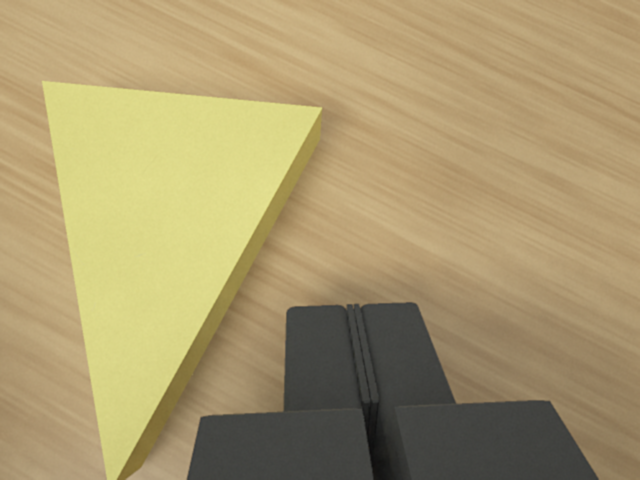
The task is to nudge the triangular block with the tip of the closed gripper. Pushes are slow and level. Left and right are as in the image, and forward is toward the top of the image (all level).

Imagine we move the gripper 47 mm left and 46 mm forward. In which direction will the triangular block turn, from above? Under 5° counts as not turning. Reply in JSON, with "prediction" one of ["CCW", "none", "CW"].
{"prediction": "CCW"}

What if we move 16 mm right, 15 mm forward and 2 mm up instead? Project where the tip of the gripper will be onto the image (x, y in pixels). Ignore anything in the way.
(422, 274)
